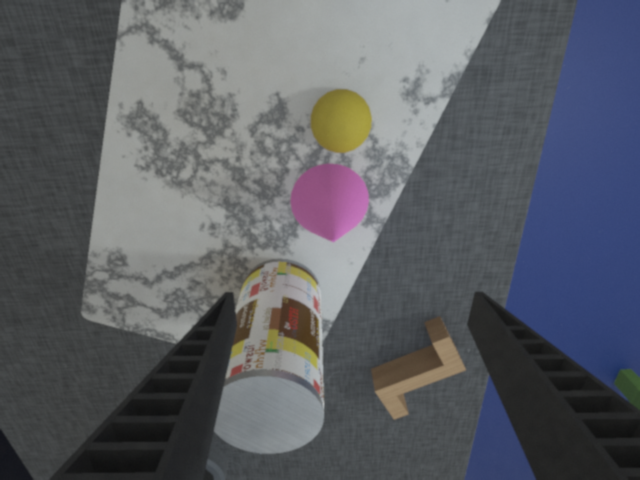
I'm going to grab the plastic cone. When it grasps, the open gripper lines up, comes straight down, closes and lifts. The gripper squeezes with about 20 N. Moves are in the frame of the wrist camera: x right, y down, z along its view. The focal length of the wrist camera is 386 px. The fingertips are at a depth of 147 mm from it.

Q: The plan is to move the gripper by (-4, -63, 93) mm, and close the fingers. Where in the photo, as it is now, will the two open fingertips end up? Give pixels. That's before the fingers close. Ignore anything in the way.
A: (262, 180) and (406, 180)

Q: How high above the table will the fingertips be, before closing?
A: 40 mm

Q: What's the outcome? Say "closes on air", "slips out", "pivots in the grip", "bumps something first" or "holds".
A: closes on air
